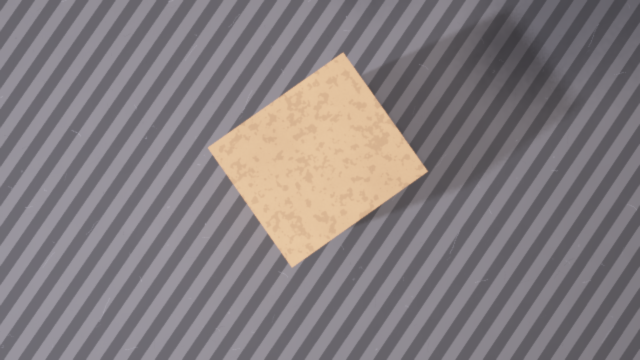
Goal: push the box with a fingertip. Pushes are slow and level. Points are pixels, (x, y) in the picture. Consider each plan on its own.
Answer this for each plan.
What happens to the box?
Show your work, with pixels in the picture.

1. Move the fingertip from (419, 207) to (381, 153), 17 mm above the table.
Center of mass: (318, 163)
Looking along the push, its line passes 34 mm right of the center of mass.
Pushing on the right turns it counterclockwise.
Answer: It slides, and turns counterclockwise by about 20° (seen from above).

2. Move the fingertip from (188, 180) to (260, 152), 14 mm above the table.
Center of mass: (318, 163)
Looking along the push, its line passes 19 mm left of the center of mass.
Pushing on the left turns it clockwise.
Answer: It slides, and turns clockwise by about 20° (seen from above).

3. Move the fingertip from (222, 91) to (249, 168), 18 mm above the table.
Center of mass: (318, 163)
Looking along the push, its line passes 39 mm right of the center of mass.
Pushing on the right turns it counterclockwise.
Answer: It slides, and turns counterclockwise by about 20° (seen from above).

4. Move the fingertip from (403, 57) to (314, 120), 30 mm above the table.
Center of mass: (318, 163)
Looking along the push, its line passes 20 mm right of the center of mass.
Pushing on the right turns it counterclockwise.
Answer: It slides, and turns counterclockwise by about 25° (seen from above).
